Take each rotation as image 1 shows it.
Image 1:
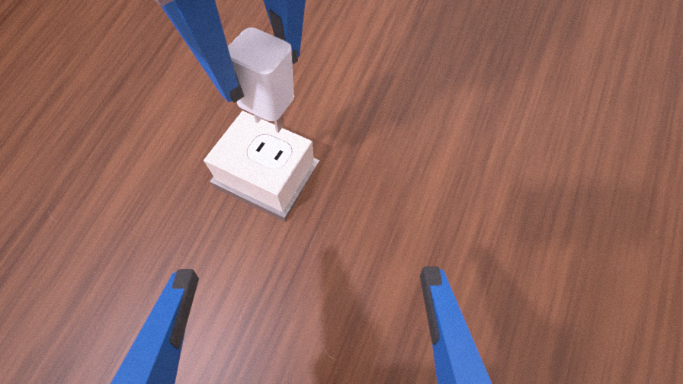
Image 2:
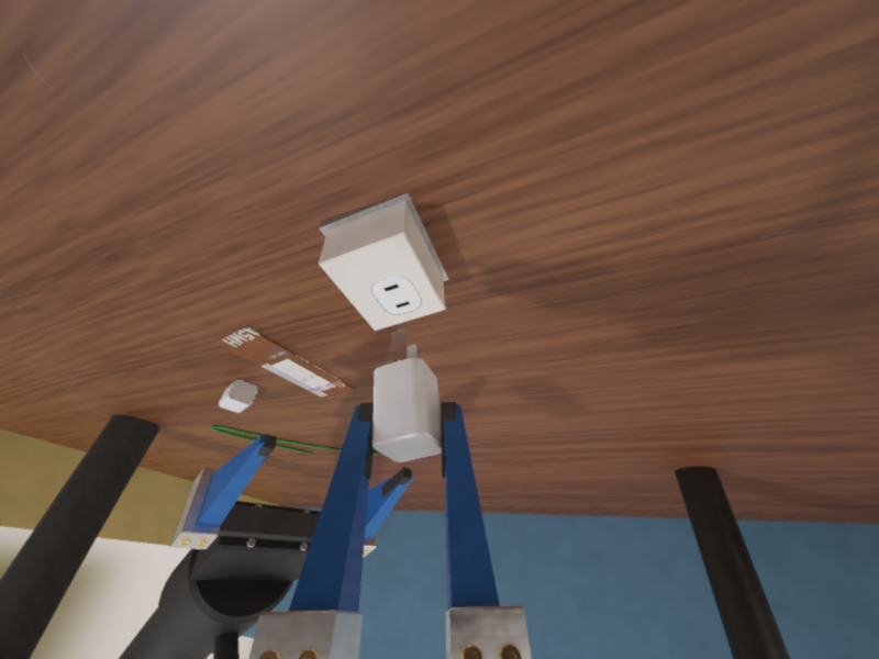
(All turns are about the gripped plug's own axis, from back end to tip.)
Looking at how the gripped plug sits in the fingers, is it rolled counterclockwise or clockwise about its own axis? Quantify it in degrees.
21 deg counterclockwise
